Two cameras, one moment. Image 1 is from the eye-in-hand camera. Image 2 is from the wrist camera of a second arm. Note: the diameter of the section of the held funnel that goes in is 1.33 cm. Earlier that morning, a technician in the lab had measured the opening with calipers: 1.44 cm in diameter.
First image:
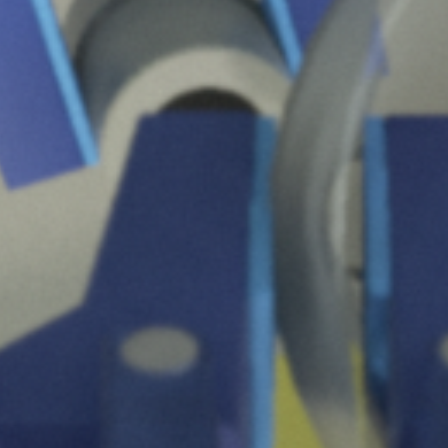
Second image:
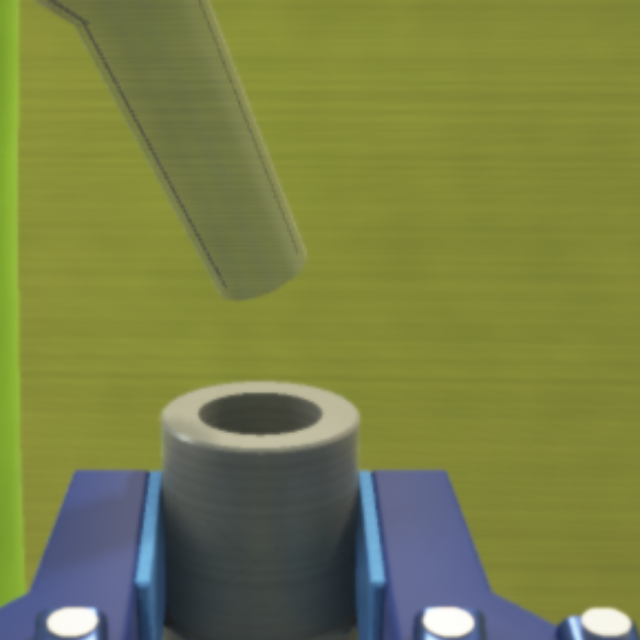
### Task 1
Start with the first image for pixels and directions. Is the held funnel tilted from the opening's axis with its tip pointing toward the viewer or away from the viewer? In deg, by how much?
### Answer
Away, 12°
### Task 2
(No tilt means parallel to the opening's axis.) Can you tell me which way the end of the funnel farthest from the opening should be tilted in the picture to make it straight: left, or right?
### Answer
Left
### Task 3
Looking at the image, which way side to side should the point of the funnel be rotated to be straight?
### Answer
Right
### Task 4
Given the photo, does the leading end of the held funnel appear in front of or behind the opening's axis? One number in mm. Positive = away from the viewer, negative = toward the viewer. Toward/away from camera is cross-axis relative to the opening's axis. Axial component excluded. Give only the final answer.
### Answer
0.2
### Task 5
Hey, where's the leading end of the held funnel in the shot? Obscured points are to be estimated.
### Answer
(226, 207)
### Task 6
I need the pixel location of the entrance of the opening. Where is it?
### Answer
(207, 150)
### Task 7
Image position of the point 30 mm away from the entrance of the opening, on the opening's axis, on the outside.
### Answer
(246, 255)
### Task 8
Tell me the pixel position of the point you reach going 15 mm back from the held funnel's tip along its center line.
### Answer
(293, 211)
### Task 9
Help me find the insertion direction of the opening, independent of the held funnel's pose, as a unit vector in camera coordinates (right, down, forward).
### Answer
[-0.19, -0.37, 0.91]
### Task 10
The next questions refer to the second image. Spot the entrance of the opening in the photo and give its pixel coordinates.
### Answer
(260, 413)
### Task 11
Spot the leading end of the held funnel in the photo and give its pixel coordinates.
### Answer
(262, 272)
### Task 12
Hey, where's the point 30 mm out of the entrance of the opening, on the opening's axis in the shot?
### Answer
(260, 148)
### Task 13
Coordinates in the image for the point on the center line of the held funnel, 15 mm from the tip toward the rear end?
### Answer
(207, 153)
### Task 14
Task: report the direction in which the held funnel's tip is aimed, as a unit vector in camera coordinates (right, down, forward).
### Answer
[0.38, 0.73, 0.57]
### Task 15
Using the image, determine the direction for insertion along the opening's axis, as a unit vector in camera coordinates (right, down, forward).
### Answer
[0.00, 0.91, 0.42]
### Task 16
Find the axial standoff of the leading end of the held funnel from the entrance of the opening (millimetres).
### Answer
16.4 mm
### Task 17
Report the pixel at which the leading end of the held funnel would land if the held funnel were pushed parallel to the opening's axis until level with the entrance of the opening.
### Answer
(262, 412)
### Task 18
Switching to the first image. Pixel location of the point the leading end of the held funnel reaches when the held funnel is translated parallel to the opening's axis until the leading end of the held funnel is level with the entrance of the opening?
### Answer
(205, 152)
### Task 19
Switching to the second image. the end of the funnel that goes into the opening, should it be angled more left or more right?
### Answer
left
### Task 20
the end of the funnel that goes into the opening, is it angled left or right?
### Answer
right
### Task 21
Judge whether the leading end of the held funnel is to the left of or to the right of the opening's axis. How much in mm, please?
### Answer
Right, 0.2 mm
